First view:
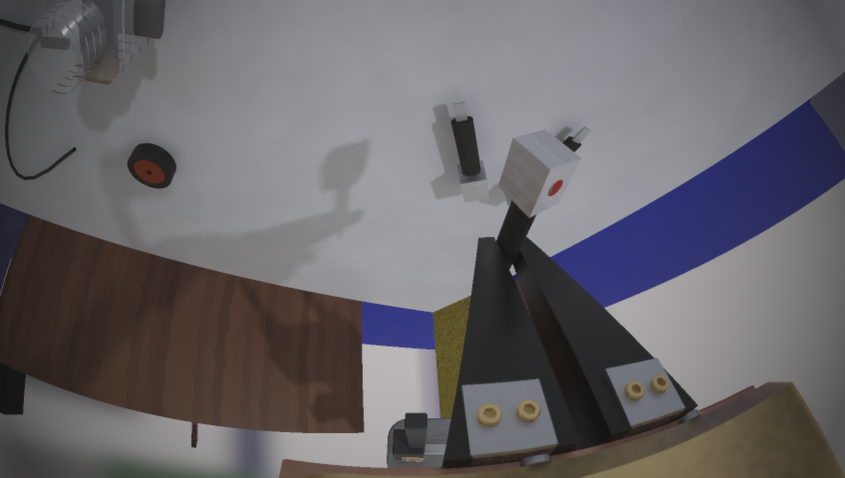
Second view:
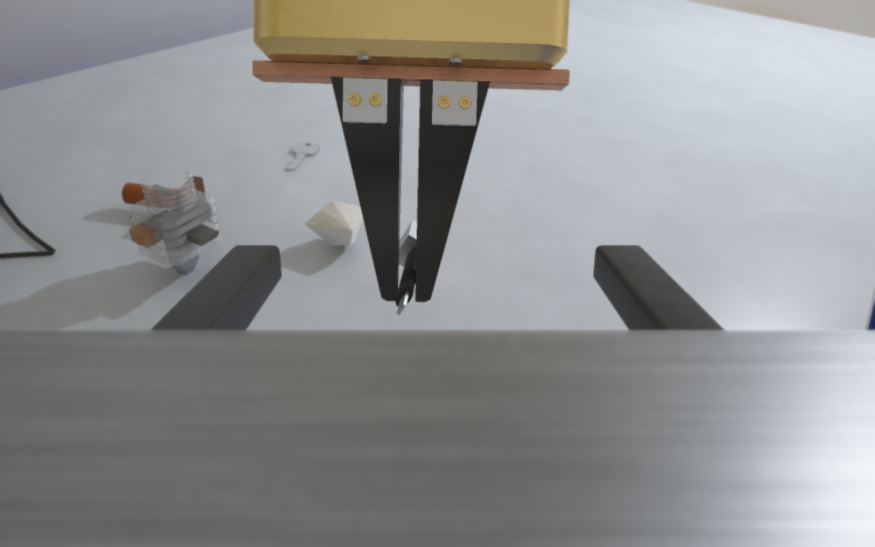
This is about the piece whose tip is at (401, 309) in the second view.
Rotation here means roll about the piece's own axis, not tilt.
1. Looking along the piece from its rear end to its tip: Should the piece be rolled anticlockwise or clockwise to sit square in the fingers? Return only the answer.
clockwise

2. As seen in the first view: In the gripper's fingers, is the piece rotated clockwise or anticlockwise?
anticlockwise

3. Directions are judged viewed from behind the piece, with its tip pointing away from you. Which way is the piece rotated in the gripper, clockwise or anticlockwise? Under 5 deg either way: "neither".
anticlockwise

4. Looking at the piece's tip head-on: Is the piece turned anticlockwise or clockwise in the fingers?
clockwise
